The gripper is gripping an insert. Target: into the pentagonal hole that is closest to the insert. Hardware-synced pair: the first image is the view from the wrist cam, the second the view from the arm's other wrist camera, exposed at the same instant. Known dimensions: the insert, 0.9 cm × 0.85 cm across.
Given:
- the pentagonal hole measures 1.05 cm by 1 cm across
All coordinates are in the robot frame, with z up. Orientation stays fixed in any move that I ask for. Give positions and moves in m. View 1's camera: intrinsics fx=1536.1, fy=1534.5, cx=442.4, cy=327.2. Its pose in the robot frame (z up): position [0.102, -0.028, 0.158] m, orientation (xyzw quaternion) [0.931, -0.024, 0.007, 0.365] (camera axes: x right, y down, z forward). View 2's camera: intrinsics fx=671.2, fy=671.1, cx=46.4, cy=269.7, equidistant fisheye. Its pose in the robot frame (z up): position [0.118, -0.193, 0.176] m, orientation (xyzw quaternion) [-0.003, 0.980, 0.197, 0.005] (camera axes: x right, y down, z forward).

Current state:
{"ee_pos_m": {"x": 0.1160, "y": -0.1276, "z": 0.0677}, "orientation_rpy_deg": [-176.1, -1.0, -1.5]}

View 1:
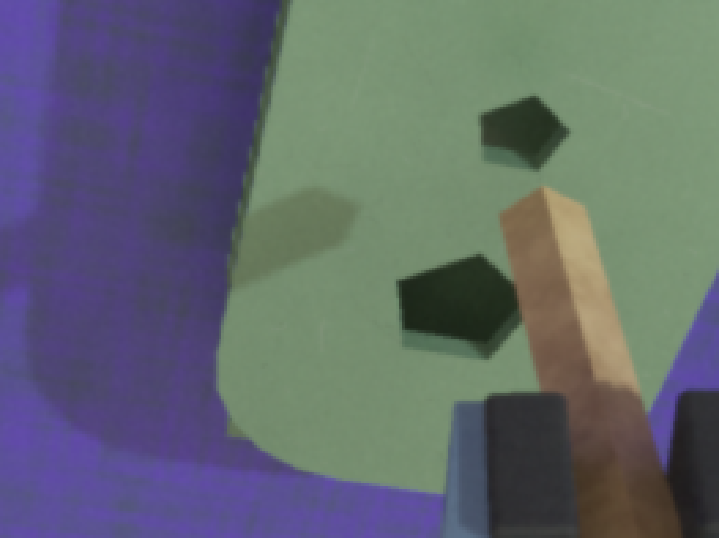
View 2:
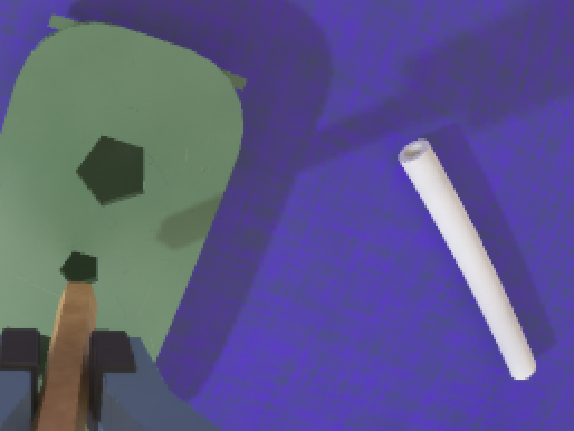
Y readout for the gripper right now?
-0.1276
